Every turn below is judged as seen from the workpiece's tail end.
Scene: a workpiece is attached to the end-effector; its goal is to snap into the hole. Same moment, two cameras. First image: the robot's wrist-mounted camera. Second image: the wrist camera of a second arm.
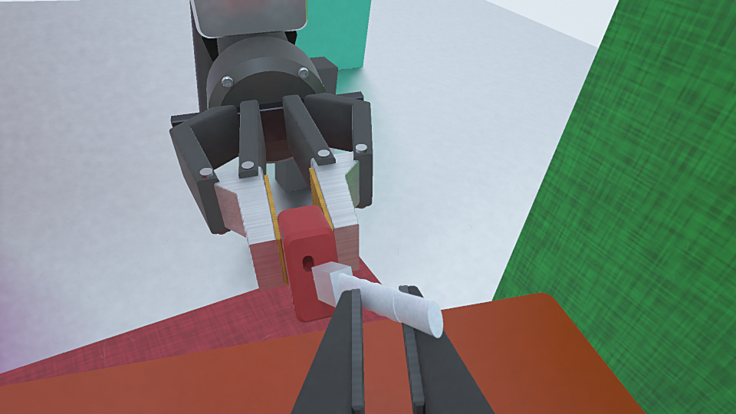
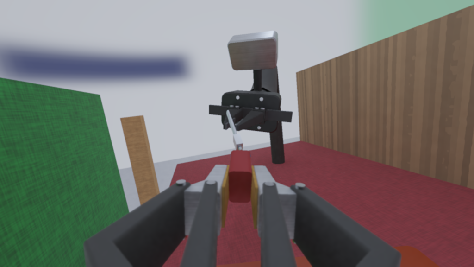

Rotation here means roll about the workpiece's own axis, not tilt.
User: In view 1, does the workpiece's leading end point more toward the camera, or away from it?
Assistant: away
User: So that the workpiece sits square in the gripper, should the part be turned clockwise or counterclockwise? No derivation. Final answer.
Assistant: clockwise
